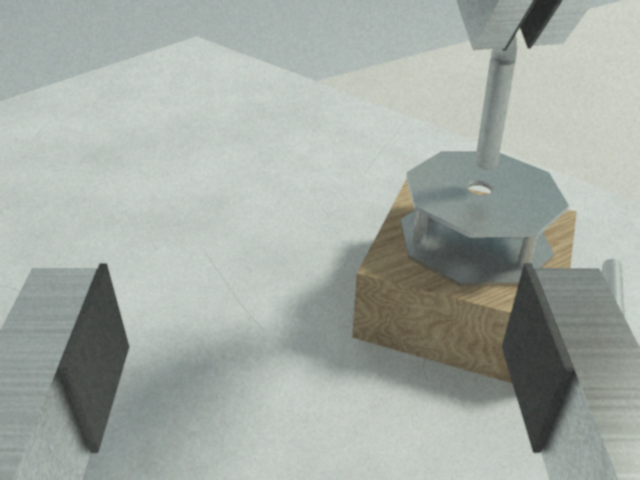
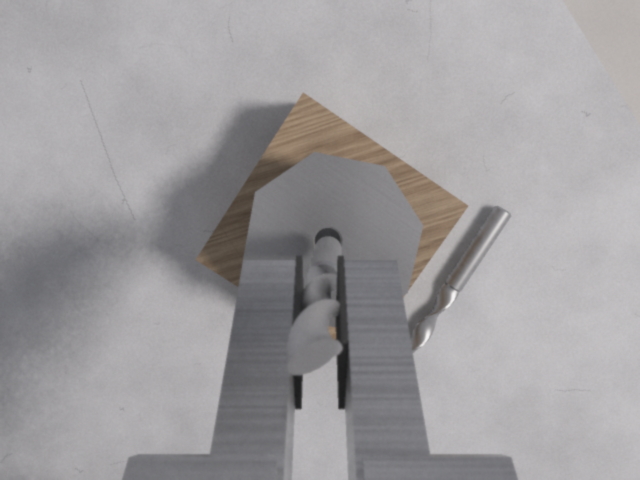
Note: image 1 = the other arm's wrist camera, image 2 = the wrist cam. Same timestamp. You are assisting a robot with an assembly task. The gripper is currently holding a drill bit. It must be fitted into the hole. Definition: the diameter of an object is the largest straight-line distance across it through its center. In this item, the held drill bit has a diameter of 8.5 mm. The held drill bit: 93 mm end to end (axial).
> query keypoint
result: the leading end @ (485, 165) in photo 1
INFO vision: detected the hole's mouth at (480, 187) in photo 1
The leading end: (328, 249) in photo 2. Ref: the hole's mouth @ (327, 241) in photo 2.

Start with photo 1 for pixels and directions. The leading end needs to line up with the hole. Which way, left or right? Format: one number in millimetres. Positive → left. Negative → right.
0.5

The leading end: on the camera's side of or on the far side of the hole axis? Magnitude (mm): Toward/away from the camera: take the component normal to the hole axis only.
Camera's side, 0.8 mm

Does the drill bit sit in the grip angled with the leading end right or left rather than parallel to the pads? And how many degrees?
Right, 2 degrees

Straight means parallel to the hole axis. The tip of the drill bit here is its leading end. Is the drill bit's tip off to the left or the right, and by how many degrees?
The right, 2°

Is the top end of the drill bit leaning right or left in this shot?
Left.

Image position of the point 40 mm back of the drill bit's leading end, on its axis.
(502, 62)

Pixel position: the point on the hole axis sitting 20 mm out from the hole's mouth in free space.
(489, 141)

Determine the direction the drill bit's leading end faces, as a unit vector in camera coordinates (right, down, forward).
[0.02, 0.79, 0.61]

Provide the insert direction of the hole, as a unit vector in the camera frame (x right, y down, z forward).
[-0.01, 0.79, 0.61]

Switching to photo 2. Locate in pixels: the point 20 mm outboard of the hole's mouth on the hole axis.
(328, 251)

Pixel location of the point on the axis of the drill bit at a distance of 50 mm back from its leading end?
(322, 286)

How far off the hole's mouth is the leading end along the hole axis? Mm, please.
10.5 mm

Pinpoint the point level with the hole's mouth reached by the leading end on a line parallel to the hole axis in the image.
(327, 243)

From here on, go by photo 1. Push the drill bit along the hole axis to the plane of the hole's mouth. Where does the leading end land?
(481, 188)
